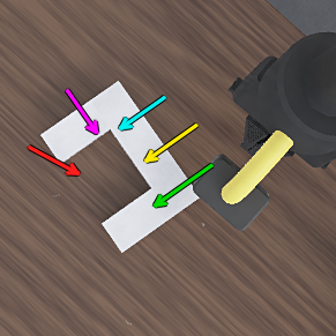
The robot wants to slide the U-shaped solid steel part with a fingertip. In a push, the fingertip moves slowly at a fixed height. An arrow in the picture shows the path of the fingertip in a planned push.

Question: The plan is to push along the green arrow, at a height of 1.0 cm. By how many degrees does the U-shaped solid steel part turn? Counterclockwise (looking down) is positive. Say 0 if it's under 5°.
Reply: -27

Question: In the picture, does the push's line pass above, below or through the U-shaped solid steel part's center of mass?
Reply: Below it

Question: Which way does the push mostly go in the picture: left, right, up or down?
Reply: left

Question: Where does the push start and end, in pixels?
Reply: From [211, 165] to [155, 205]
